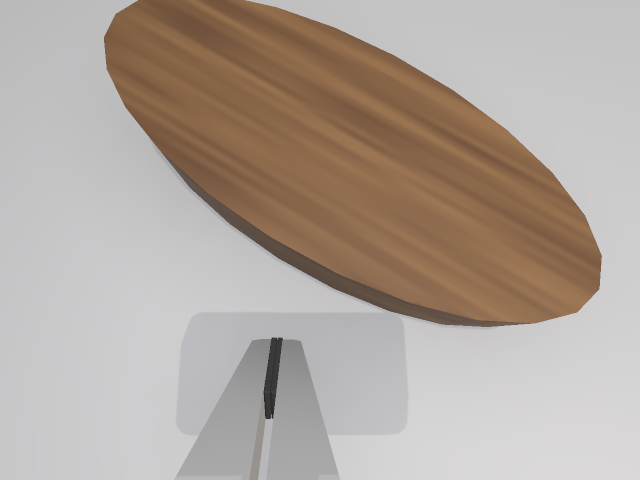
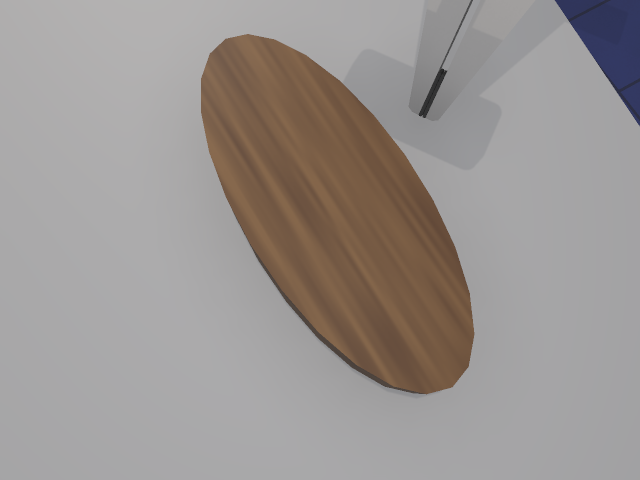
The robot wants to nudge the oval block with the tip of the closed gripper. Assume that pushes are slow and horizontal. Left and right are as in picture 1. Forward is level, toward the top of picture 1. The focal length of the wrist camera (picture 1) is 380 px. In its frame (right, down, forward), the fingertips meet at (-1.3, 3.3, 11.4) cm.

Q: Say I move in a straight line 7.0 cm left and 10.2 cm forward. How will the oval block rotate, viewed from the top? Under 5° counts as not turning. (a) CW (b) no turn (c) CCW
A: b
